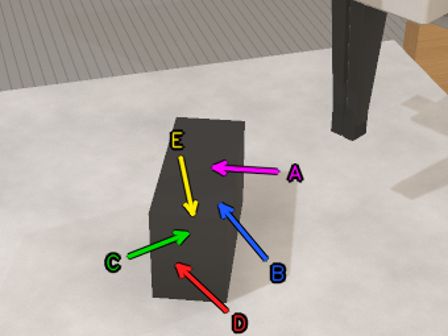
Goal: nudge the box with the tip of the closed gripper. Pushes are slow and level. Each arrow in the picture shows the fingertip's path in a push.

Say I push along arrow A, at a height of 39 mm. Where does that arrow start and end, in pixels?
From [276, 171] to [214, 167]

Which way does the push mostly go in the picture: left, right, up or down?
left

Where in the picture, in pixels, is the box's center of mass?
[200, 205]

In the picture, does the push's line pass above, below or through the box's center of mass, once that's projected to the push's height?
Above it

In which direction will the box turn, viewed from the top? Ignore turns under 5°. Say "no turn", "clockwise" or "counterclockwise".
counterclockwise
